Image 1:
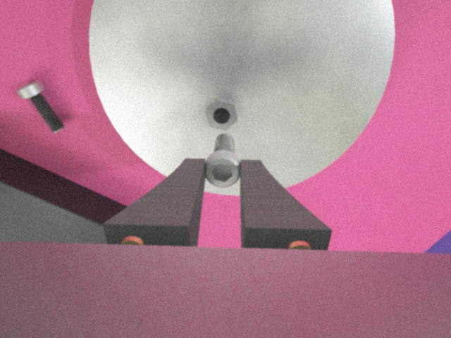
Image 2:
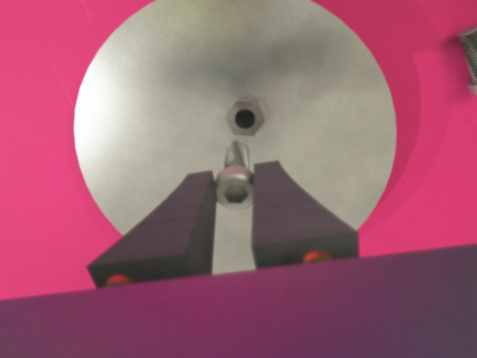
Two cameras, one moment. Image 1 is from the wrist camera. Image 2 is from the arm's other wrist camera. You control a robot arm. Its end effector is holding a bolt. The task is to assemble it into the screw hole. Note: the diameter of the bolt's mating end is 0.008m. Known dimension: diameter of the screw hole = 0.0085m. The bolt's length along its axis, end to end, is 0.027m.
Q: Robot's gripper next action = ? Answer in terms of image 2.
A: Tilt the bolt's back end 3° toward the viewer, pivoting on its tip. Move the bolt 2 mm to the right and 1 mm toward the viewer. Then slide it straight in.
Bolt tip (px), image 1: (224, 141)
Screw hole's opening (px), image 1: (221, 116)
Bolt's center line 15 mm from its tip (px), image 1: (223, 157)
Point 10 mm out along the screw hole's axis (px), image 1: (220, 123)
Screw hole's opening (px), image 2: (245, 119)
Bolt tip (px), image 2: (237, 149)
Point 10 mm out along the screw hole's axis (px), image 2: (244, 127)
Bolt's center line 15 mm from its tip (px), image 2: (236, 171)
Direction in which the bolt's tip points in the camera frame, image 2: [0.01, -0.52, 0.85]
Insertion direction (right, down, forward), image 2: [0.03, -0.47, 0.88]
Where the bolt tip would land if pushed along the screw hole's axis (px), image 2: (239, 120)
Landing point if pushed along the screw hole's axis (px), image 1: (226, 115)
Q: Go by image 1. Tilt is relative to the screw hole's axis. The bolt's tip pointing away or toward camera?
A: away
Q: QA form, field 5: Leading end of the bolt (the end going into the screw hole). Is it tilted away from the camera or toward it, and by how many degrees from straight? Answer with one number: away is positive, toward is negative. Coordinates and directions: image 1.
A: 3°
